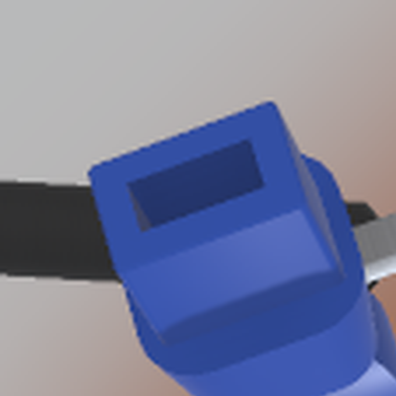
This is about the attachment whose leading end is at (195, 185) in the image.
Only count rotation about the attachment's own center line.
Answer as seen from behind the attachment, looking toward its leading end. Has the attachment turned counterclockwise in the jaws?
No
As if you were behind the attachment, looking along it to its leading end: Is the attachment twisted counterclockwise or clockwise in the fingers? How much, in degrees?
Clockwise, 24°
